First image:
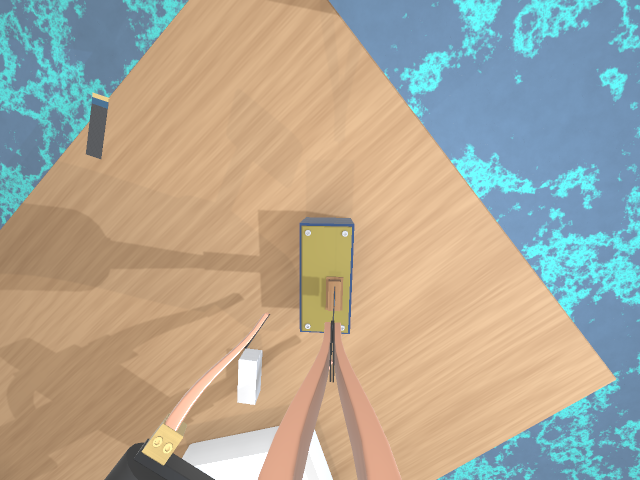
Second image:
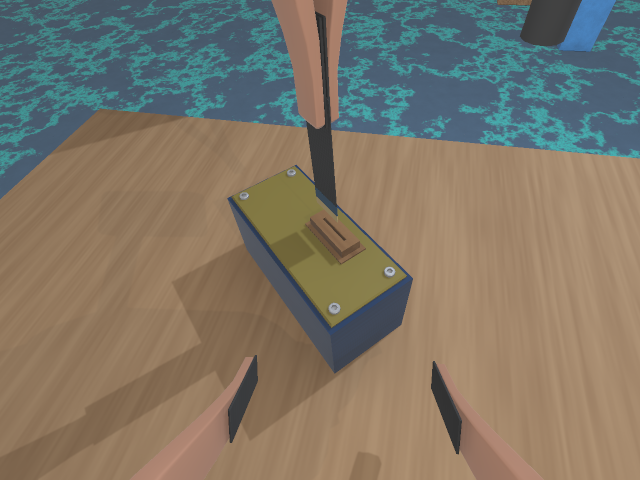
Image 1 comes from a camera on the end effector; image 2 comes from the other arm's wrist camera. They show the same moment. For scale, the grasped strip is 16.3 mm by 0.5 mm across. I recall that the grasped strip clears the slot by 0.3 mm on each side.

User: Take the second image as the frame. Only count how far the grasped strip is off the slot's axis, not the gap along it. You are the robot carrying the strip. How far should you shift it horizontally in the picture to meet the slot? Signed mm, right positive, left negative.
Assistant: +2.6 mm

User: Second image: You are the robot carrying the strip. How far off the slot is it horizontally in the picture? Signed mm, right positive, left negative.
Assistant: -2.6 mm

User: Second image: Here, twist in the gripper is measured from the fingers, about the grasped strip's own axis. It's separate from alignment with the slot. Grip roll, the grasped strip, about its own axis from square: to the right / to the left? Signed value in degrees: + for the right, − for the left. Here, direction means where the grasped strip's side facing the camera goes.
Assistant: 0

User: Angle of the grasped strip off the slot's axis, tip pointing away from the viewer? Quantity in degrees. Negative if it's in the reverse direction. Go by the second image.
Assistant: +1

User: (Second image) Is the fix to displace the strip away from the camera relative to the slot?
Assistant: No

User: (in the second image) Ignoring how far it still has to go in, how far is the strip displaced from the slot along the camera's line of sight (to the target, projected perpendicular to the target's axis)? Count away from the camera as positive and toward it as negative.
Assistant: +4.4 mm
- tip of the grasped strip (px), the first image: [334, 294]
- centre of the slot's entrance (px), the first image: [334, 296]
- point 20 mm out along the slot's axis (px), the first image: [334, 307]
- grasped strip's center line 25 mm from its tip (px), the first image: [333, 309]
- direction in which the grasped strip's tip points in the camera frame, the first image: [0.08, -0.19, 0.98]
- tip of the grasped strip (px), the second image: [327, 211]
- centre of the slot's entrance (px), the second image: [334, 228]
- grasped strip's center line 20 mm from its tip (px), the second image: [323, 179]
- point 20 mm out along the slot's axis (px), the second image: [332, 198]
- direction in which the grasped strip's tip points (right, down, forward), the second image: [0.08, 0.61, 0.79]
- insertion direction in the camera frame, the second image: [0.06, 0.62, 0.78]
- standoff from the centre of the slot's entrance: 7.2 mm
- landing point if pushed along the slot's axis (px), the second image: [328, 221]
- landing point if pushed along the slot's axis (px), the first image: [334, 290]

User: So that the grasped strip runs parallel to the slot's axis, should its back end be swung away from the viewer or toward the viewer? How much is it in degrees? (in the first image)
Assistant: 0°
